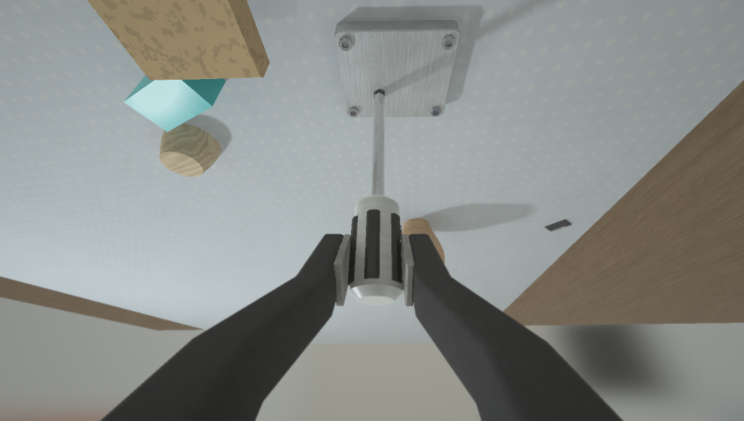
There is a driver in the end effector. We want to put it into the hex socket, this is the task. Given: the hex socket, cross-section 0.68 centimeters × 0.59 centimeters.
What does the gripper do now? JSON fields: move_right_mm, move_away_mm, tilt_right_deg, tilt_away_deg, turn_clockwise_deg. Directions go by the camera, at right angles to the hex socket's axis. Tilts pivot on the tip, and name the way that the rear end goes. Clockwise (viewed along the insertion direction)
{"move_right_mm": 0.1, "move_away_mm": 0.1, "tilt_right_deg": 0, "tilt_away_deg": 0, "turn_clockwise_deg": 0}
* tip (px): (379, 96)
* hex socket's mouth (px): (379, 94)
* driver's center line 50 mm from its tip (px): (378, 160)
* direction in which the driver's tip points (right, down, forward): [0.01, -0.84, 0.55]
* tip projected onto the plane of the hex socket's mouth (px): (379, 94)
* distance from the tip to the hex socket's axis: 0.2 mm
